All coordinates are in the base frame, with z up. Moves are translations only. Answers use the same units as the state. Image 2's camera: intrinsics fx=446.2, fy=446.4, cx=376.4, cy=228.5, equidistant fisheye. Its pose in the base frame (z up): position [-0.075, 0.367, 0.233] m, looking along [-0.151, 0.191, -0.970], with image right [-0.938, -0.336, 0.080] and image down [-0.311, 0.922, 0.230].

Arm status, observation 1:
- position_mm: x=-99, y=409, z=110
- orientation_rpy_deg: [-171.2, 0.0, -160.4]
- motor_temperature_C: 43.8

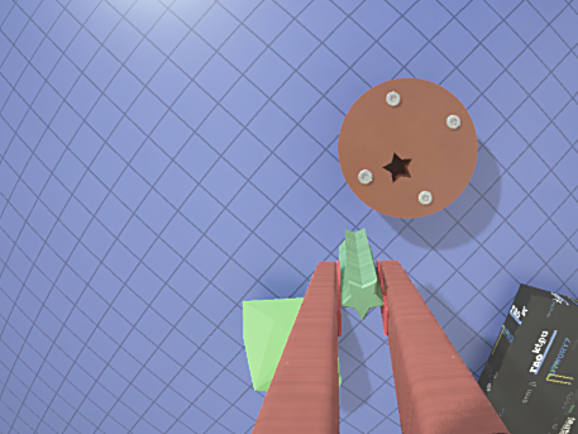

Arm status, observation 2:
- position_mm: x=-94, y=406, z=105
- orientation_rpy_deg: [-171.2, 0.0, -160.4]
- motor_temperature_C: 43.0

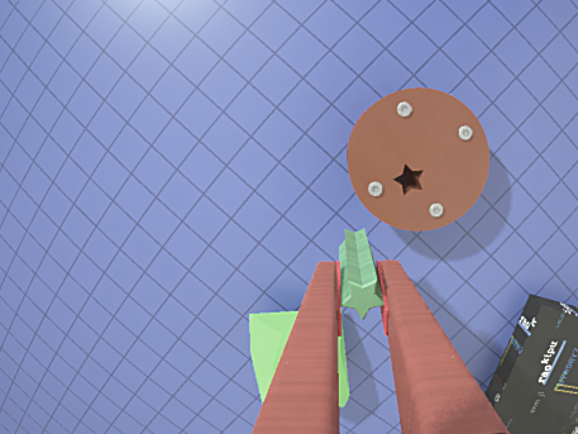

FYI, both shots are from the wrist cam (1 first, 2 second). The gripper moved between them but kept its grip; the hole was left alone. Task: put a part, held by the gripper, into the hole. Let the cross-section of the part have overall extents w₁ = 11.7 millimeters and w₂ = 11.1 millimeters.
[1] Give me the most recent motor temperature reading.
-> 43.0 C
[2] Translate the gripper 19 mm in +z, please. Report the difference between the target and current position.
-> x=0, y=0, z=19
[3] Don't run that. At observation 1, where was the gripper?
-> x=-99, y=409, z=110
